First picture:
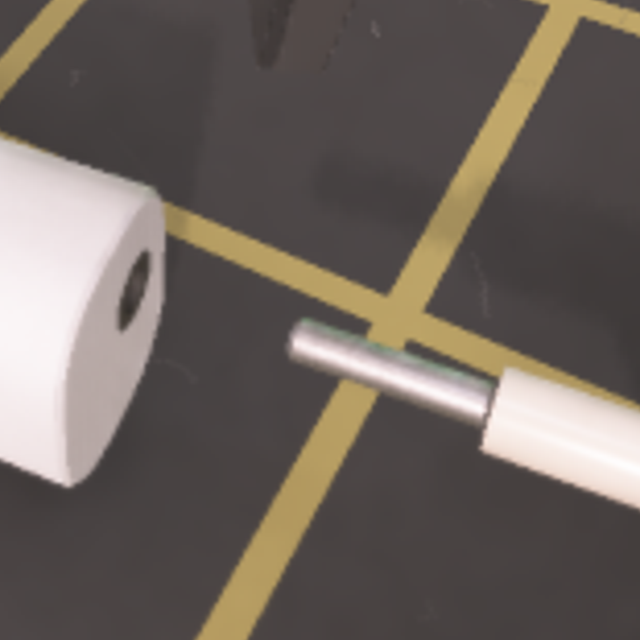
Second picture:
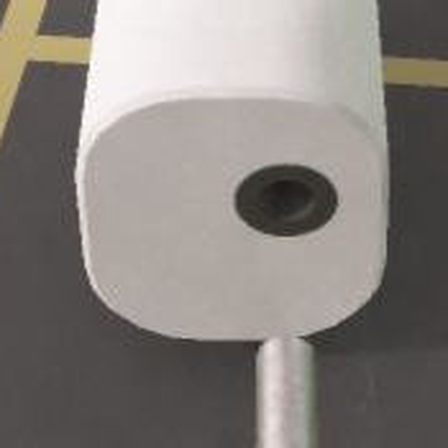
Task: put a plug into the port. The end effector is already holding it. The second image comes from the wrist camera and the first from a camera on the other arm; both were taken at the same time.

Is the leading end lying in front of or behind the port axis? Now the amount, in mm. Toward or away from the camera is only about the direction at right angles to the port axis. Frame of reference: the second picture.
in front, 1.6 mm
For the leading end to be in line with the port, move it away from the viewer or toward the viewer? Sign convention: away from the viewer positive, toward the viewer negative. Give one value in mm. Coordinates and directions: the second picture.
+1.6
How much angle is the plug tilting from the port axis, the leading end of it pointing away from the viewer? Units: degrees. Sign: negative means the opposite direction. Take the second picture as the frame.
0
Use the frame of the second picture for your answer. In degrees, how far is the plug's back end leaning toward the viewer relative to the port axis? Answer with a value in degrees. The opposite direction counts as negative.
0
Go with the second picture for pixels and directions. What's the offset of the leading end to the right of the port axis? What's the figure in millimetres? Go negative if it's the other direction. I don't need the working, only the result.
0.0
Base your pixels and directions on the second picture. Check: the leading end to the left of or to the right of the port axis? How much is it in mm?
0.0 mm
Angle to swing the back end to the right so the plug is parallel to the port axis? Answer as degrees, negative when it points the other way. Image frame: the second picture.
0
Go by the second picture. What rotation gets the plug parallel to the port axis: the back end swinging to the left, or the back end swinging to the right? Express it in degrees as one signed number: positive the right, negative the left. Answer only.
0
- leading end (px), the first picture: (292, 336)
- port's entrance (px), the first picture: (134, 290)
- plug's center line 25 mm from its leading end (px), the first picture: (577, 438)
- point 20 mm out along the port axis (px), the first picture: (340, 363)
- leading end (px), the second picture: (286, 348)
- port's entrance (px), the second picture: (286, 200)
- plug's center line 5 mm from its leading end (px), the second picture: (286, 408)
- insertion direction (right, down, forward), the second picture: [-0.01, -0.57, 0.82]
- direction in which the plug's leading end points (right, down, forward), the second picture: [-0.01, -0.57, 0.82]
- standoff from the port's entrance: 15.4 mm
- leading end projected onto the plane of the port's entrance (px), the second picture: (285, 186)
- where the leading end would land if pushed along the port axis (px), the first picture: (133, 280)
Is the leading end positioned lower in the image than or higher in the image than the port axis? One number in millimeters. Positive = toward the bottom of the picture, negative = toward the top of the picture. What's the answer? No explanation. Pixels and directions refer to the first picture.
-0.9
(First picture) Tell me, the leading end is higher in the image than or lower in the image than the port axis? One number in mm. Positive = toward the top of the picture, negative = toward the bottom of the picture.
+0.9
